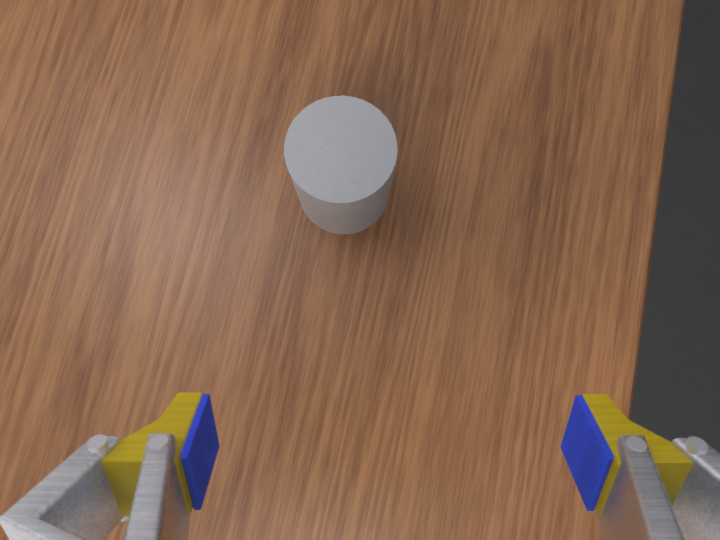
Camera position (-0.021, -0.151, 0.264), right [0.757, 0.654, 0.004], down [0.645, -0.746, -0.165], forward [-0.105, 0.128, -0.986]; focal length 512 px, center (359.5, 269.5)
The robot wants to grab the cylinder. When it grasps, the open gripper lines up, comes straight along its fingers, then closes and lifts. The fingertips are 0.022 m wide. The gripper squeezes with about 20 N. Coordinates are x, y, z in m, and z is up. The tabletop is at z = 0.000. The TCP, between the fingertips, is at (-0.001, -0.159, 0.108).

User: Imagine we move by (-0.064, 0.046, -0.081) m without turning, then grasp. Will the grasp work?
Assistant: No.

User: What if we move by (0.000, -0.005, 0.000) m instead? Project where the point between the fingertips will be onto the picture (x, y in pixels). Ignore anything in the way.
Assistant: (379, 434)

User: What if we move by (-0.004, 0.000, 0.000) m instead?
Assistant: (380, 410)

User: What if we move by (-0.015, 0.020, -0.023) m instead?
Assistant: (392, 337)

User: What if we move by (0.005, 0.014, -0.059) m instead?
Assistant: (413, 384)

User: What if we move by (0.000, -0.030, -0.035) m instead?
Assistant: (330, 473)

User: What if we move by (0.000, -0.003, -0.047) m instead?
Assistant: (378, 411)
